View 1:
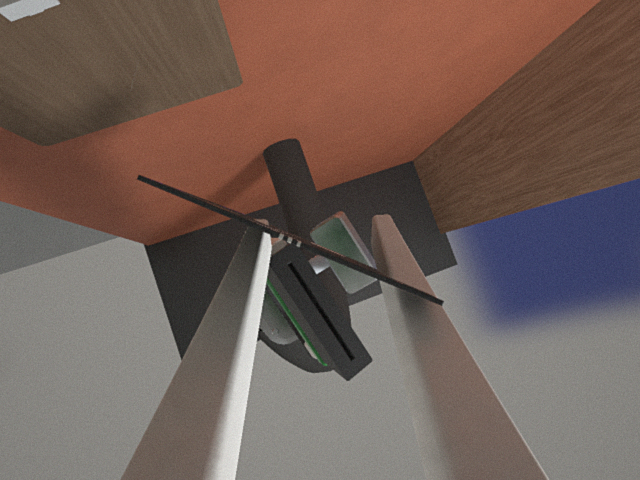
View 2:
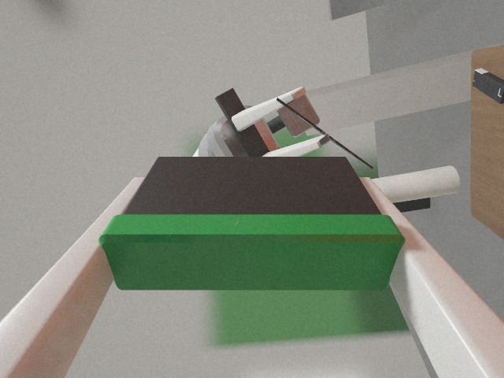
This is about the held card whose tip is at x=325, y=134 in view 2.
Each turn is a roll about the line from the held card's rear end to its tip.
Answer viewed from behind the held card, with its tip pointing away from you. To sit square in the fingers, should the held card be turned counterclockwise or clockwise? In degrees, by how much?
Counterclockwise, 25°

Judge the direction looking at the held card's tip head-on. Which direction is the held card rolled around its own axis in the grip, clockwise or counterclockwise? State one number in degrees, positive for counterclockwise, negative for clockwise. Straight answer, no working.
25
